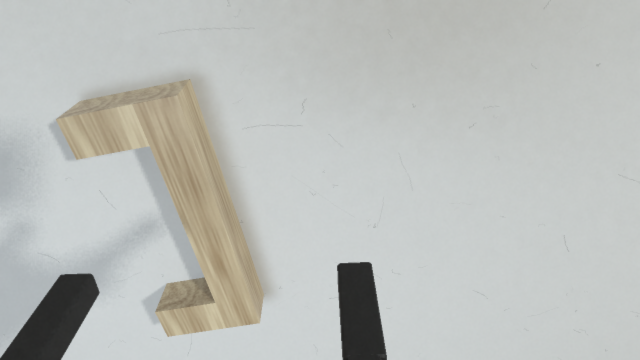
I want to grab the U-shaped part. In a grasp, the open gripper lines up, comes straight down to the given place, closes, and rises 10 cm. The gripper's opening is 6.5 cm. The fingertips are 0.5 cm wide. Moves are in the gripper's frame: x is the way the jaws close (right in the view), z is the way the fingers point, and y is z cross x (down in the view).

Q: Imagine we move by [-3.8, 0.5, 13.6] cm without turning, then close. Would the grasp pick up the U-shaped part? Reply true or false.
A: false
